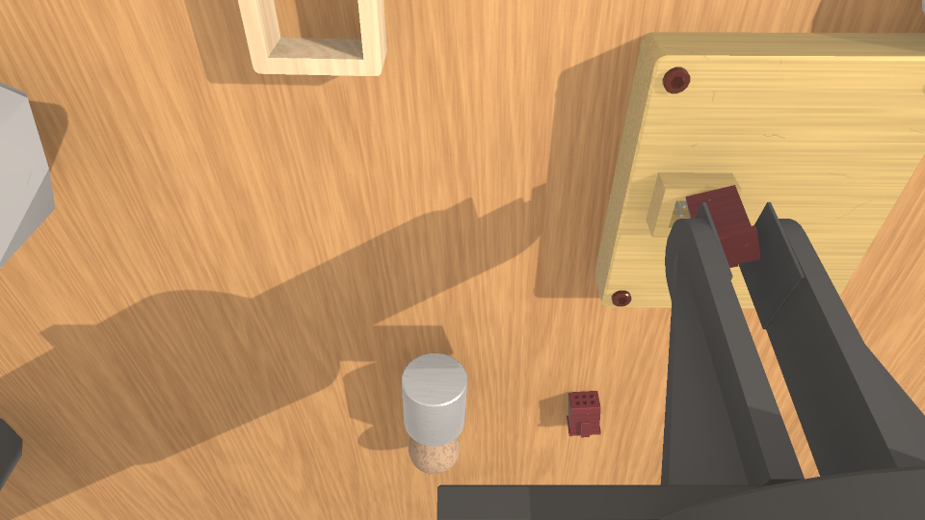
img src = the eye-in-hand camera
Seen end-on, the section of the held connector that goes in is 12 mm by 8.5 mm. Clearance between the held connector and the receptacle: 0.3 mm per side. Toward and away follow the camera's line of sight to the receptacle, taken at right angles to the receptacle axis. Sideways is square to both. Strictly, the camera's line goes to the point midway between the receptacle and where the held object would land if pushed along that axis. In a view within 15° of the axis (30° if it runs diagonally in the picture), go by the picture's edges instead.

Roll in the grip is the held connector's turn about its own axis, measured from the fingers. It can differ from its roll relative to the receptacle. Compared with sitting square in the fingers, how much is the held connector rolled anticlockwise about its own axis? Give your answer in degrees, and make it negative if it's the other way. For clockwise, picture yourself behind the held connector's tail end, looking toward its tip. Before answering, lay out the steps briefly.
Across its tip, its midline runs from [687, 208] to [736, 197]
Square in the fingers, that would run from [688, 201] to [735, 204]
So it's rolled about 22° anticlockwise
Final answer: 22

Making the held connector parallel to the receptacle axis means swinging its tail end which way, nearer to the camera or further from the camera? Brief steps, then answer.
If it were straight, the held connector would be seen about 41° from end-on
It's seen about 38° from end-on
Its tail end leans 41 - 38 = 3° nearer to the camera, so its tip points further from the camera
Final answer: Further

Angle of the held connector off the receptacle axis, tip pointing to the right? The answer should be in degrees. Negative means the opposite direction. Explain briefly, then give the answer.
Tip at [711, 203]
10 mm back along its center line: [719, 226]
If it were straight, that would be at [724, 226]
The difference has a component of 4.0 px to the left
At about 4.39 px/mm, that's 4.0 / 4.39 = 0.9 mm
Its tail end leans asin(0.9 / 10) = 5° that way, so its tip points to the right
Final answer: 5

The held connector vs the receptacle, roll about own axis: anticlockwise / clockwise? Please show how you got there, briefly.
Across its tip, its midline runs from [687, 208] to [736, 197]
Matched to the receptacle, that would run from [688, 201] to [735, 204]
So it's rolled about 22° anticlockwise
Final answer: Anticlockwise

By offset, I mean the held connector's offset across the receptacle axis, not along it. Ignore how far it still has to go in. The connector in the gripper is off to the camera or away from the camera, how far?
To the camera, 2.4 mm.

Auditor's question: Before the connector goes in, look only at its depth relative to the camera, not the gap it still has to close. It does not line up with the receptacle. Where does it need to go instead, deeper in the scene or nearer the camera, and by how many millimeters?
Deeper in the scene, 2.4 mm

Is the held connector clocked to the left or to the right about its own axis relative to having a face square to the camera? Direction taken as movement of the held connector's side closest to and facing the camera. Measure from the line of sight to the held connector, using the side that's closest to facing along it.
Right

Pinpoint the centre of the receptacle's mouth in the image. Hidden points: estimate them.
[695, 214]

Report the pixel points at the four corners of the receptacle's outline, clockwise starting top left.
[676, 200], [724, 200], [714, 228], [668, 227]

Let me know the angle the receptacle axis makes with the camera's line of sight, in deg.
42°

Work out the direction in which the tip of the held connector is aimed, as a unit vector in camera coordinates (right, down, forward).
[0.13, -0.65, 0.75]

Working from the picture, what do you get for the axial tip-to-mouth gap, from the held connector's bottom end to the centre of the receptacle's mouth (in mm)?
1.2 mm

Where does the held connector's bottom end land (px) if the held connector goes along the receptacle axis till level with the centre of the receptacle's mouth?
[710, 200]
